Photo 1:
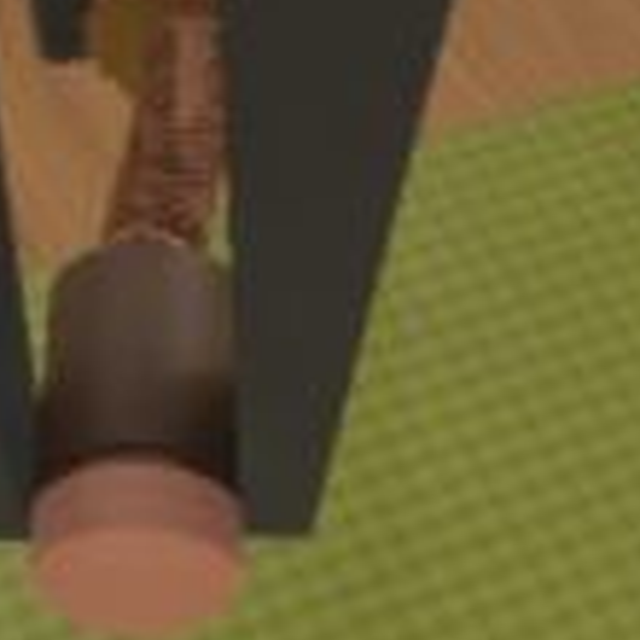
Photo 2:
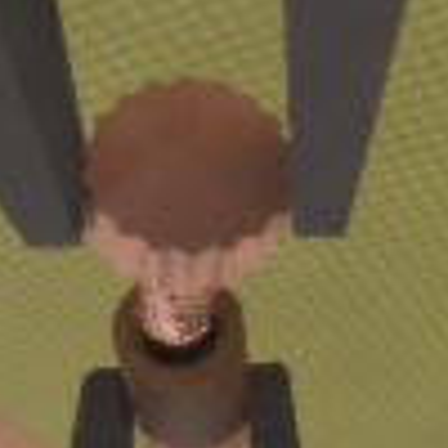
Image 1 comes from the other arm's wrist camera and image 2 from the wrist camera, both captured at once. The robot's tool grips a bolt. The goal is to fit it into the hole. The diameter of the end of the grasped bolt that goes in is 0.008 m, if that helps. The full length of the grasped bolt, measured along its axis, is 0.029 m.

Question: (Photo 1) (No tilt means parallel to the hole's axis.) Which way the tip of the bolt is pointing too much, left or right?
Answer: It points too much to the left.
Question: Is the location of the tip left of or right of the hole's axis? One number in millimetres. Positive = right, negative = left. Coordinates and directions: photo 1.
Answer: 0
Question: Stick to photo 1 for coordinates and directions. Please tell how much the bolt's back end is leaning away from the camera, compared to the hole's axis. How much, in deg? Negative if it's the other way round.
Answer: -2
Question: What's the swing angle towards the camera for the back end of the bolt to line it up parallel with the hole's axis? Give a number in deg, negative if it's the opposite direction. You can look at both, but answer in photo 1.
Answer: -2
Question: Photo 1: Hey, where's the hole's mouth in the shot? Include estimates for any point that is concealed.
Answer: (147, 299)
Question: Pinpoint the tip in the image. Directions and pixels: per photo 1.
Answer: (148, 265)
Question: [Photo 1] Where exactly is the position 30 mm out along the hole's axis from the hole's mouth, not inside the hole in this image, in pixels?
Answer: (163, 10)
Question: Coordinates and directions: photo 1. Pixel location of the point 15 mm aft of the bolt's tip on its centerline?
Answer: (182, 114)
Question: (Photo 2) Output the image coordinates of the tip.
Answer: (174, 312)
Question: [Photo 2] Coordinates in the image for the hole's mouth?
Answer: (177, 326)
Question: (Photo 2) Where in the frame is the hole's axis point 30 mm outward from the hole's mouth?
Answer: (147, 171)
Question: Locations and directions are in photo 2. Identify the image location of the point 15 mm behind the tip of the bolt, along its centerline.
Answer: (181, 242)
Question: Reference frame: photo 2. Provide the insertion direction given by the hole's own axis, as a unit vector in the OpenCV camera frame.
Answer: [0.01, 0.36, 0.93]
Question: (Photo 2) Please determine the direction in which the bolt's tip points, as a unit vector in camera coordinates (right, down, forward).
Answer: [-0.13, 0.34, 0.93]
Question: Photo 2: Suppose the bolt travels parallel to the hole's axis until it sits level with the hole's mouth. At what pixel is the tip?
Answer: (177, 326)
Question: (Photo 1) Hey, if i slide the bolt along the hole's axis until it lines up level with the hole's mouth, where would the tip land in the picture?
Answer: (147, 300)
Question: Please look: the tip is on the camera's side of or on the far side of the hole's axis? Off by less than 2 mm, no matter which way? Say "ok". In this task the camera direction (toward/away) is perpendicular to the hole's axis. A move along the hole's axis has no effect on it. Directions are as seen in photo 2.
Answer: ok
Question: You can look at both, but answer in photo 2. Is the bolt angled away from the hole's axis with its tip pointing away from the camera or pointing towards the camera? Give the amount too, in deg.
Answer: away, 3°
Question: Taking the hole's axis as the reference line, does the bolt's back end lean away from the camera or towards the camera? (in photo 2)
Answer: towards
